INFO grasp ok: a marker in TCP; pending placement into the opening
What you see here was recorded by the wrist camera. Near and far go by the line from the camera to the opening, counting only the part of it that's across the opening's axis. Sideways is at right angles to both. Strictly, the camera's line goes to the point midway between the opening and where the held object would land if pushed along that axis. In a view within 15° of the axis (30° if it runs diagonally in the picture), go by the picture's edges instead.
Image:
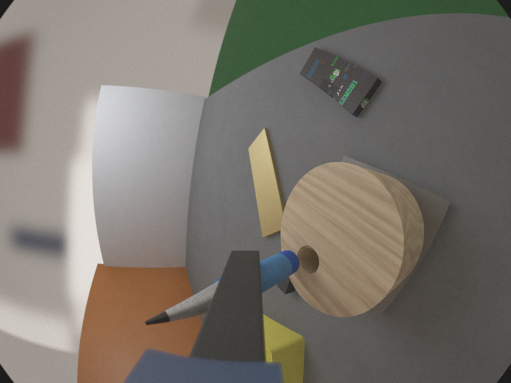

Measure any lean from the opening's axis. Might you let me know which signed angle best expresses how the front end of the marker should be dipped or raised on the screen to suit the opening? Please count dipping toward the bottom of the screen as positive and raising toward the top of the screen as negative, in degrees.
+12°
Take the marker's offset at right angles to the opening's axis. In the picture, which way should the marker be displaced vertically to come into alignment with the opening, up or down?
Down
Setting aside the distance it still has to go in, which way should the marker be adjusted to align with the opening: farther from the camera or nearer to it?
Nearer
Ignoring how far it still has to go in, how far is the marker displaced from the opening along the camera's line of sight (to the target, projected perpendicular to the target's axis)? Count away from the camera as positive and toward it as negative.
+11 mm
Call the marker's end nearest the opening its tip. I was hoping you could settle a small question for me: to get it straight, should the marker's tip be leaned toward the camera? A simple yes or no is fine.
Yes
